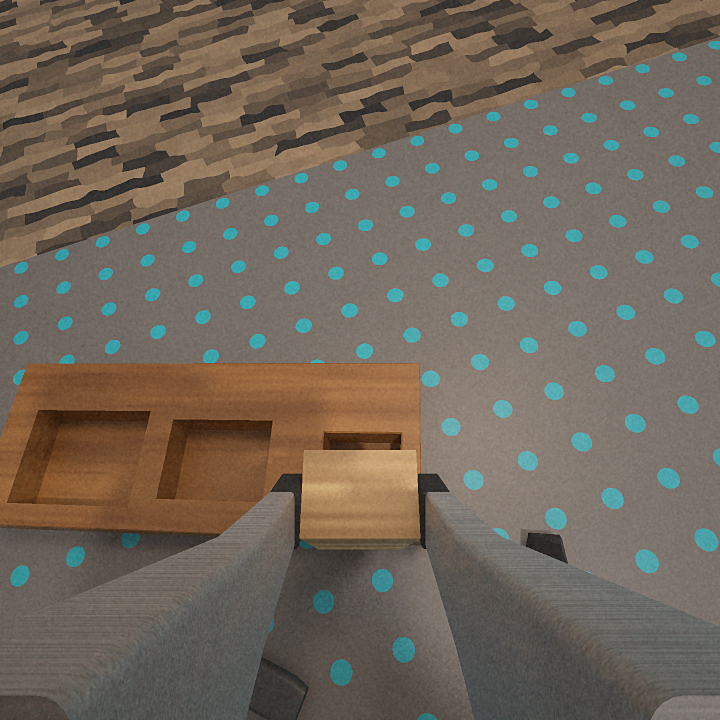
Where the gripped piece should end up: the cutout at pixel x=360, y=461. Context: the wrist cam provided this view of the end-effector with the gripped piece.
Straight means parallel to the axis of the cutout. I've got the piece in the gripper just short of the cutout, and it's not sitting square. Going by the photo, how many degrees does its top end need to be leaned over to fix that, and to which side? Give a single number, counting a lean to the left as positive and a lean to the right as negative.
6°
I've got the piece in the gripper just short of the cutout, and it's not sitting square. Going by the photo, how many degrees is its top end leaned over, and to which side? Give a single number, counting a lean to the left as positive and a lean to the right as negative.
-6°
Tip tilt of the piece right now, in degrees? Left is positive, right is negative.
+6°
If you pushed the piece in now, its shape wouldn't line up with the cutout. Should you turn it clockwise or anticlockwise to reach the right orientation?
Turn it clockwise.
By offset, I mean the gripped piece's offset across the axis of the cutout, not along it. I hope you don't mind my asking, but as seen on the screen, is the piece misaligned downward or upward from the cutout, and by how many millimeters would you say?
Downward, 22.1 mm
